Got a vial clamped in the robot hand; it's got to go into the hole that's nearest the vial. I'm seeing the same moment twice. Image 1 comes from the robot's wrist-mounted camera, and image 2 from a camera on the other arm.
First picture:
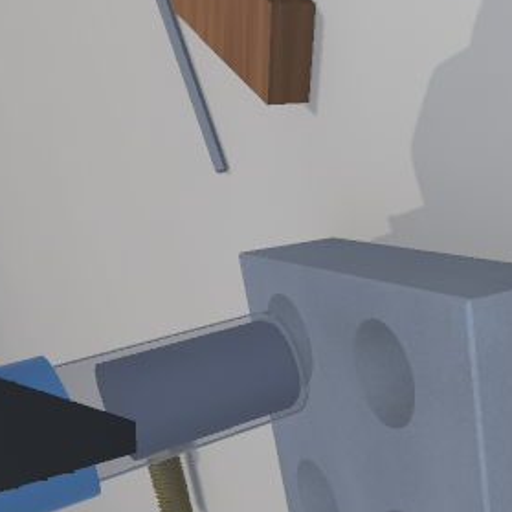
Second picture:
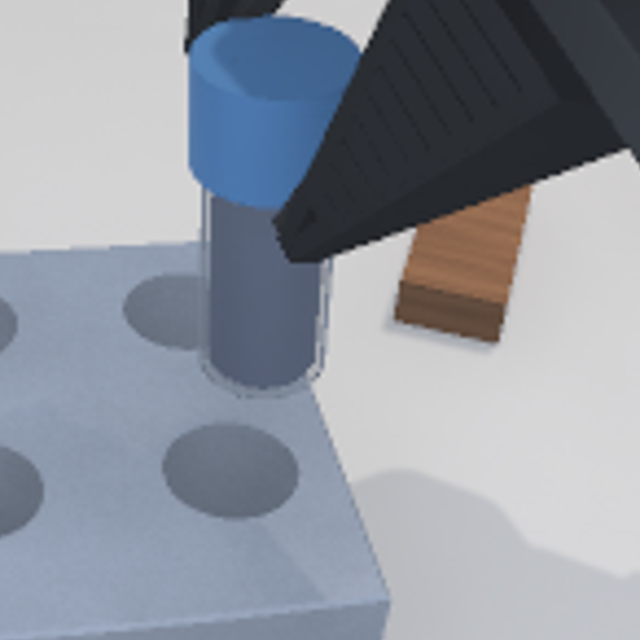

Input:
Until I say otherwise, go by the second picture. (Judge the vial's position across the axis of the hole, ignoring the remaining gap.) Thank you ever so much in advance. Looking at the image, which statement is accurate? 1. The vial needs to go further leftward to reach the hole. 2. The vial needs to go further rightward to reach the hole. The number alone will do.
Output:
1
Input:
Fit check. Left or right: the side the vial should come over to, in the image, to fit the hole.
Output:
Left
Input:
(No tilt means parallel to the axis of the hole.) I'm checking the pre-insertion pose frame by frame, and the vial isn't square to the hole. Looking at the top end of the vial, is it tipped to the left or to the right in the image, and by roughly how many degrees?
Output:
To the left, about 3°
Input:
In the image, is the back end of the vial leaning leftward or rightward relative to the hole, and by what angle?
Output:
Leftward, 3°
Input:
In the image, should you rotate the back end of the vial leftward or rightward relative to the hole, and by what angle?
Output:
Rightward, 3°
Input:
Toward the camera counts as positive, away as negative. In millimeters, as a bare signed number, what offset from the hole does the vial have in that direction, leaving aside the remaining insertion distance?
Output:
-7
